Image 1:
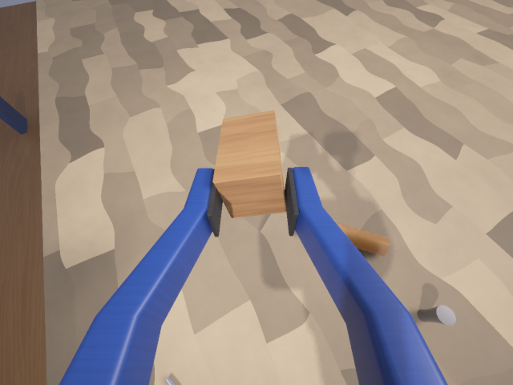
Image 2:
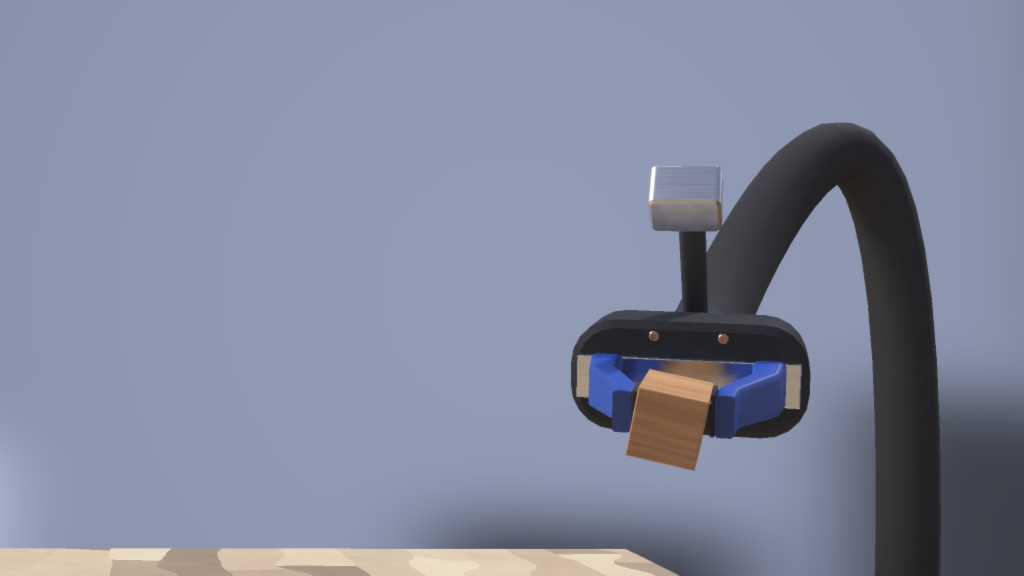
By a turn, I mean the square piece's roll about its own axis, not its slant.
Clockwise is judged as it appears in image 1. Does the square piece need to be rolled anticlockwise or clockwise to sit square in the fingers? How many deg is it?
Clockwise, 10°

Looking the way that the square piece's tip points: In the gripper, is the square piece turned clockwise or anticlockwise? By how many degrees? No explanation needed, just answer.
Anticlockwise, 10°

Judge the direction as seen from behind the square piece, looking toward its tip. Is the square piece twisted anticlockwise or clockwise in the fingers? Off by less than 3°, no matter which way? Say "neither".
Anticlockwise

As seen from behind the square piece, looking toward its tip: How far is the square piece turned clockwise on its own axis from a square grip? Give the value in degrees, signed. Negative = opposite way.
-10

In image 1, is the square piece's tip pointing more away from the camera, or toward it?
Away
